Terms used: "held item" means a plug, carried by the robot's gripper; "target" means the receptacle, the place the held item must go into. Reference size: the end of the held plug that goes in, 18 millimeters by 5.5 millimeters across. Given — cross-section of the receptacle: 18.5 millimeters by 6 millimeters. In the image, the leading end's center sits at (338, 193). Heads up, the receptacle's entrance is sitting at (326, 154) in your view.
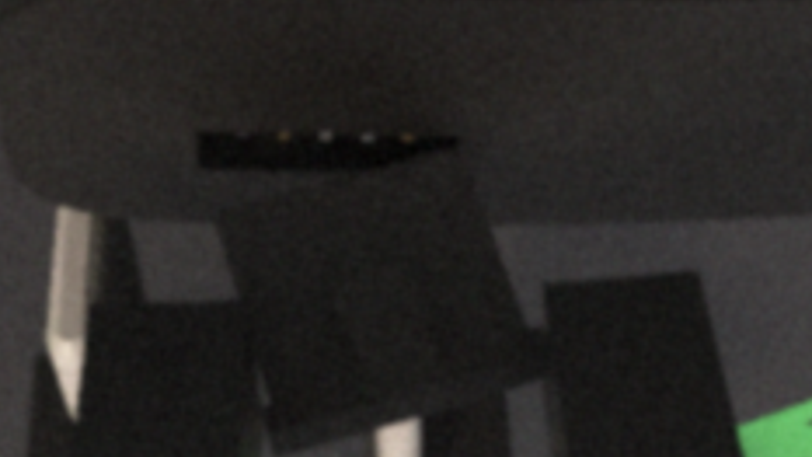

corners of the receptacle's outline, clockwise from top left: (197, 131), (460, 136), (449, 174), (195, 169)
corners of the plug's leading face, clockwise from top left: (212, 210), (458, 143), (458, 175), (220, 240)
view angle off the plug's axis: 66°
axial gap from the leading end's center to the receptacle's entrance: 2 mm
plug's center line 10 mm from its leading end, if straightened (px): (343, 320)
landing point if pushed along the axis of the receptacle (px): (337, 164)
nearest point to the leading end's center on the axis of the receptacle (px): (327, 183)
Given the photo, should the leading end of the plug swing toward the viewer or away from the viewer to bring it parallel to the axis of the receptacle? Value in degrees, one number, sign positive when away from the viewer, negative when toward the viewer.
1
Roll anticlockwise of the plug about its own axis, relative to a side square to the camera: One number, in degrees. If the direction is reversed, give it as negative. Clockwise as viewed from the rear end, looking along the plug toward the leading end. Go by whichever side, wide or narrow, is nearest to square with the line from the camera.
-4
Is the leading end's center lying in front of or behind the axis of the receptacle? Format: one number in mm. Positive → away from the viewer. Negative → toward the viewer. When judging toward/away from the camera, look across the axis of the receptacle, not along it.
2
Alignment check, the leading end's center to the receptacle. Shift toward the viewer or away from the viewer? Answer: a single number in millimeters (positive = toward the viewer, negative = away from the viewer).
2
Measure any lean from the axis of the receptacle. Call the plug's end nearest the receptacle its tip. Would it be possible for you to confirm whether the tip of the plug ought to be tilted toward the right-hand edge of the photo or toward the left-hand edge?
It ought to be tilted toward the right-hand edge.
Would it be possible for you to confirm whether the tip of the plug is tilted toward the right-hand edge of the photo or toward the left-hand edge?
It is tilted toward the left-hand edge.
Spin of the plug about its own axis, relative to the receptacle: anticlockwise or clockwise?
anticlockwise
